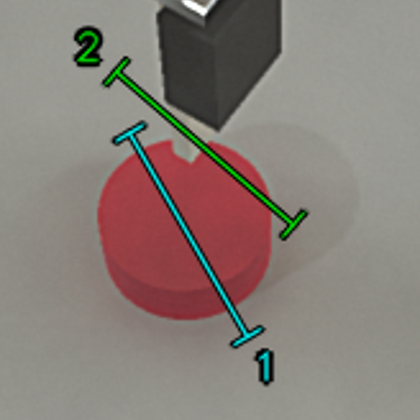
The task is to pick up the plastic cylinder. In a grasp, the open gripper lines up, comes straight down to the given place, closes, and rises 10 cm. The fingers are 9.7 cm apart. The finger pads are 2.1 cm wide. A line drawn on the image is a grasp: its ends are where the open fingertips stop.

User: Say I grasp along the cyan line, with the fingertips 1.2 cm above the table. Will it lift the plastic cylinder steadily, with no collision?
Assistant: Yes.
